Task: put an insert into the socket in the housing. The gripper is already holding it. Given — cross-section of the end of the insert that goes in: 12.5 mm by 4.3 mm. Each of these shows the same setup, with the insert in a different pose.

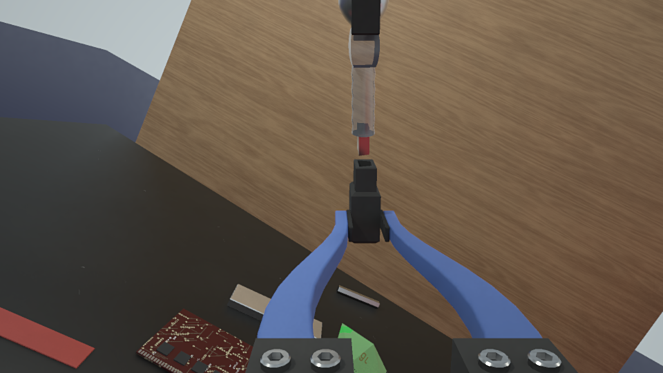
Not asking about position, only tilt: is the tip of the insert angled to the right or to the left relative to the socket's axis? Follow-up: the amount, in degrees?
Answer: right, 1 degree
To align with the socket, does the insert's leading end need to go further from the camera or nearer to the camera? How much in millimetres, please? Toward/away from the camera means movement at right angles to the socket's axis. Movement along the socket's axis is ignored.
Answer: nearer, 15.3 mm
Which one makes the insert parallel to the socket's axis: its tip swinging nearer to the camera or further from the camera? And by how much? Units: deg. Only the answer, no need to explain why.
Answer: nearer, 4 degrees
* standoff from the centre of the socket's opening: 1.5 mm

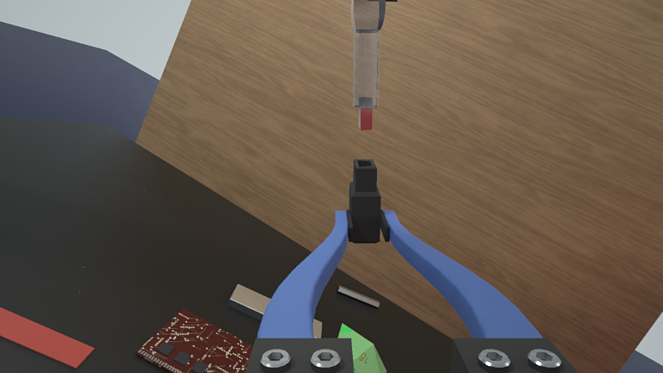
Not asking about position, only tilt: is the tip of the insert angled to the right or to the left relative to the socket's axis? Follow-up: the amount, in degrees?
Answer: 0 degrees
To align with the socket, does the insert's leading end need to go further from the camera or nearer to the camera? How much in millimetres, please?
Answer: nearer, 0.2 mm
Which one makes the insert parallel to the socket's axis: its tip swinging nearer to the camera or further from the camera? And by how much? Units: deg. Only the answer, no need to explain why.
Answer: 0 degrees
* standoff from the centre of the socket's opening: 13.1 mm

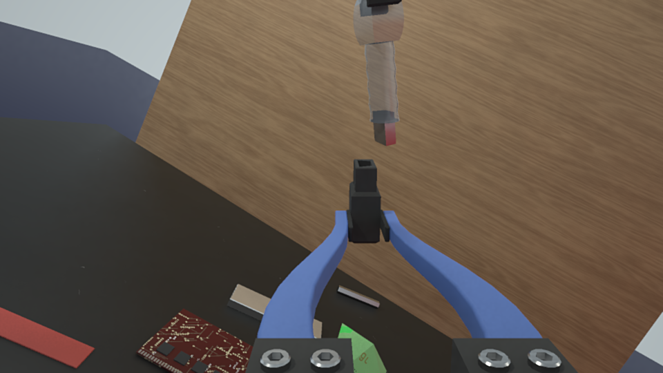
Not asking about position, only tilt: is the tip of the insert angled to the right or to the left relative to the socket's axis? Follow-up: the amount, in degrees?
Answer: right, 6 degrees
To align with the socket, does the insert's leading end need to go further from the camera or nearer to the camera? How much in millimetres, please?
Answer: further, 6.9 mm
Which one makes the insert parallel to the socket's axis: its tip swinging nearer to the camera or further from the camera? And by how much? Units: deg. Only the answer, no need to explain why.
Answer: nearer, 2 degrees
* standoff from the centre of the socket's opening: 8.9 mm

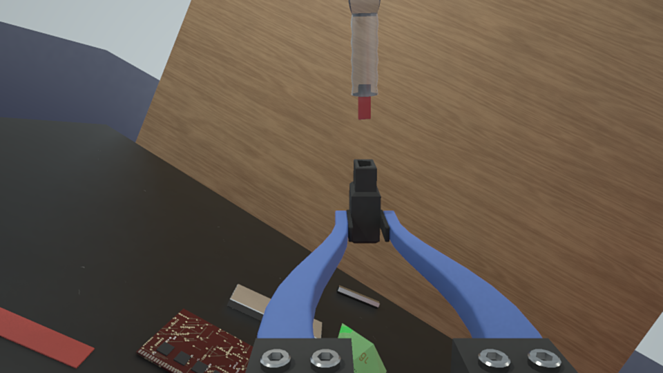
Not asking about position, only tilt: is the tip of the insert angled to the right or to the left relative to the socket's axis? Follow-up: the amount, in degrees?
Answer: right, 1 degree
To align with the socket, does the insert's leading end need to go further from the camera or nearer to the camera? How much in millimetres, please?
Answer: further, 5.7 mm
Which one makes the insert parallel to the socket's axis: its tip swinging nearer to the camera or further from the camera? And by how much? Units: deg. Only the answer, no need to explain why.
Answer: nearer, 3 degrees
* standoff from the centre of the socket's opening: 17.7 mm

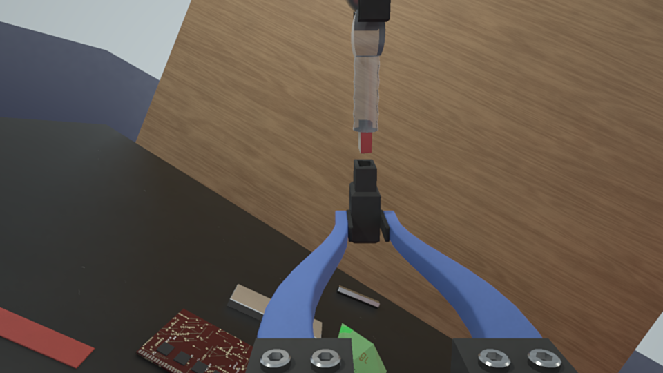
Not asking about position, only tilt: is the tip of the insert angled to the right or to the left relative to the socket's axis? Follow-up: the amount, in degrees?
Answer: 0 degrees
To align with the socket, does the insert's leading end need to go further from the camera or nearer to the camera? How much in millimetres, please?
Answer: 0.0 mm
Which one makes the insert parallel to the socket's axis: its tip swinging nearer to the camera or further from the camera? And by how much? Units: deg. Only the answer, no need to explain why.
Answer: 0 degrees
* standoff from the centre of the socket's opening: 4.6 mm
